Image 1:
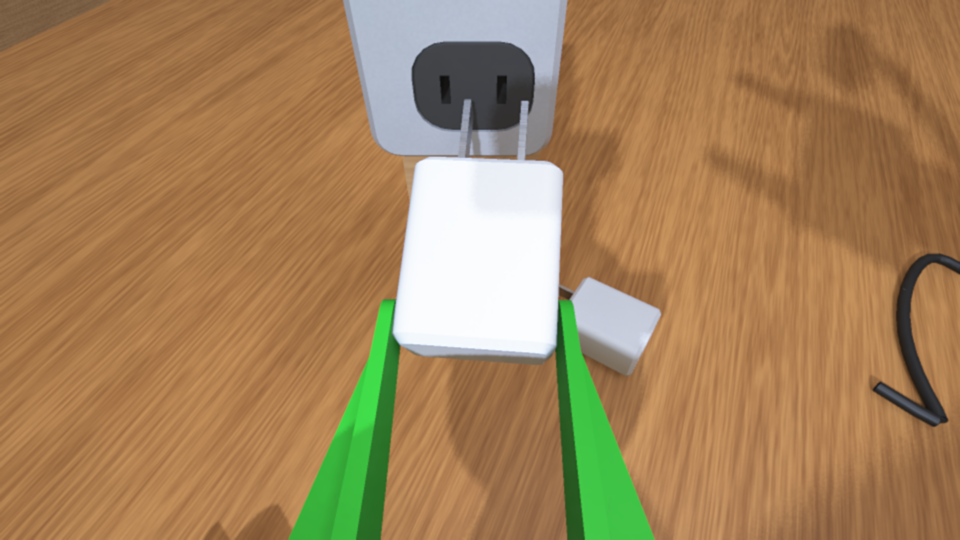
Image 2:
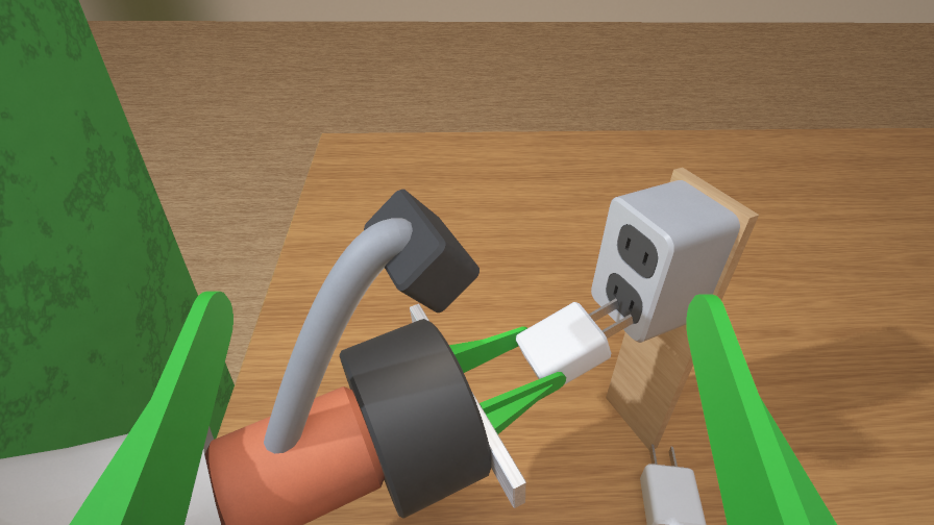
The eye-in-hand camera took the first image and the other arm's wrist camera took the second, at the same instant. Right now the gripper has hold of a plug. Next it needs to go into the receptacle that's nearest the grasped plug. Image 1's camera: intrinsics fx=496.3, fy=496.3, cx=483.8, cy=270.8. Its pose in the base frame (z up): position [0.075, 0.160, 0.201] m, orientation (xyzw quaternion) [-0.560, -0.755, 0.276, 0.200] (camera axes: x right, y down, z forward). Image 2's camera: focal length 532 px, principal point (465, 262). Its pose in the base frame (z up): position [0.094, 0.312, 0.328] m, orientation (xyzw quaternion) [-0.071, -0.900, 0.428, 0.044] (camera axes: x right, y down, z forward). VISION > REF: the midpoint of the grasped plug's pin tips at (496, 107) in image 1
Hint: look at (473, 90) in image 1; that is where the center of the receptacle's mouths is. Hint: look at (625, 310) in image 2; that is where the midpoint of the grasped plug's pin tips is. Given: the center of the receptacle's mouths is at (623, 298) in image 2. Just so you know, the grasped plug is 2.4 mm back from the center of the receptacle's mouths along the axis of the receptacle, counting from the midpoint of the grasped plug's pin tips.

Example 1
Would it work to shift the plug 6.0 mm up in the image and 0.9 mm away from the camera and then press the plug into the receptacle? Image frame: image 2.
Not yet. Tilt the plug's rear end 10° up in the image and 21° toward the camera, pivoting on its leading end. Turn it 2° clockwise, as seen from its rear end. Then make that move, and slide it straight in.

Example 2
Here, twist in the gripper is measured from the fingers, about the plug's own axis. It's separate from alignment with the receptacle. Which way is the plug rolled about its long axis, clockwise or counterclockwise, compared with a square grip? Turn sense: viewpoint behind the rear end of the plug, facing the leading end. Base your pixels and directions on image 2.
counterclockwise
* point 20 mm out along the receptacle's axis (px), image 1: (470, 143)
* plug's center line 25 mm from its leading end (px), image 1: (488, 208)
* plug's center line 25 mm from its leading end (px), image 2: (583, 334)
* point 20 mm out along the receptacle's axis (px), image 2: (591, 309)
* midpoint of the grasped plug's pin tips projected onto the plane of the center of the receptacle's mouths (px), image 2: (628, 308)
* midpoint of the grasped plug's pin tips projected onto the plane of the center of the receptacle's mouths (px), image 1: (496, 101)
